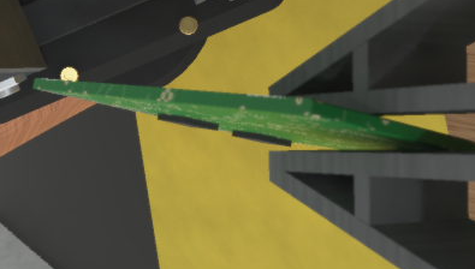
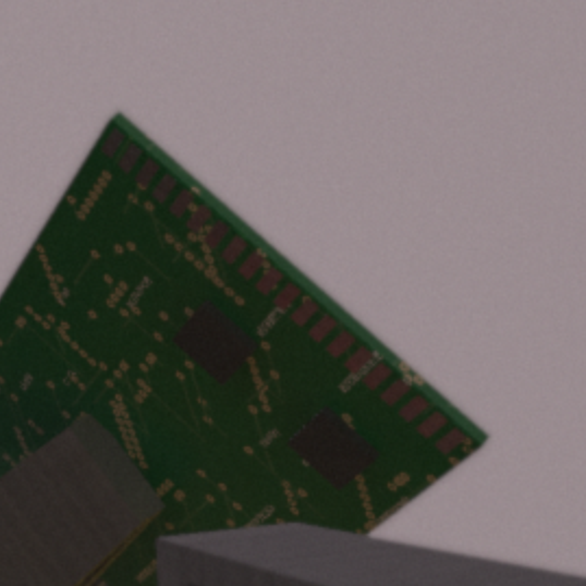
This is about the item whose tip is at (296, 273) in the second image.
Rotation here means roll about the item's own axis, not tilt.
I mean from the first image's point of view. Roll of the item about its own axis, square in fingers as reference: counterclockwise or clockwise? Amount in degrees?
clockwise, 11°
